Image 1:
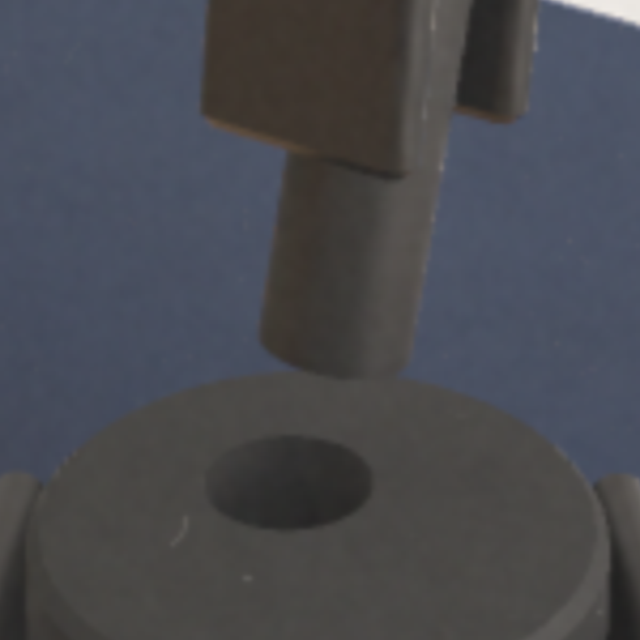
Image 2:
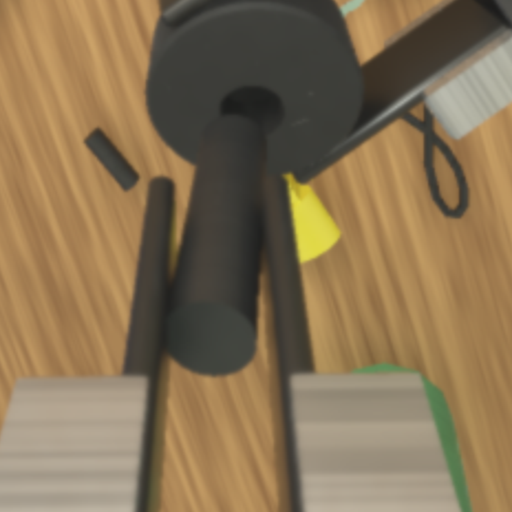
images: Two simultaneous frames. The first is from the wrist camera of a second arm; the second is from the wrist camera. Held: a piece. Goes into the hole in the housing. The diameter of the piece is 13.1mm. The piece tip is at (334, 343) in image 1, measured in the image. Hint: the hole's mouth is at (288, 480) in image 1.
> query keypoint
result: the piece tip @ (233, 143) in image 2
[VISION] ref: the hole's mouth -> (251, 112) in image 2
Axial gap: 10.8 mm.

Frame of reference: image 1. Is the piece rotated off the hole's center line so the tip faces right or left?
Left

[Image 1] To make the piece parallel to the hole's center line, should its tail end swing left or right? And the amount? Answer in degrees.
Left, 8 degrees

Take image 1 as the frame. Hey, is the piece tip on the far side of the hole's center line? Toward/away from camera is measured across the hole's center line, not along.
Yes

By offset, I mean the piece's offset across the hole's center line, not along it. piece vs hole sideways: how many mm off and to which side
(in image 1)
3.7 mm, right

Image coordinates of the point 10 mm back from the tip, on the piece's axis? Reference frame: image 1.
(352, 229)

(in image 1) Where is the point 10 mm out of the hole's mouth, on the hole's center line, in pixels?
(289, 365)

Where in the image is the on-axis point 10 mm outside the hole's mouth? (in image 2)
(253, 147)

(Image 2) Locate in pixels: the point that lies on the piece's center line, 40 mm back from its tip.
(210, 332)

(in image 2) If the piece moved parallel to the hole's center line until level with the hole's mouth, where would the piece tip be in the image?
(232, 106)

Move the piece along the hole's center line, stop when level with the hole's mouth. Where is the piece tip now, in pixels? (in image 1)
(333, 464)

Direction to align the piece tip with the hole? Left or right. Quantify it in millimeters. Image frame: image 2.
Right, 3.9 mm

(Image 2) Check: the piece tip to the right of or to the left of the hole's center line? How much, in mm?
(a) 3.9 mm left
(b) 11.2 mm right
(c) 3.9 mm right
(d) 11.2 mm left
a
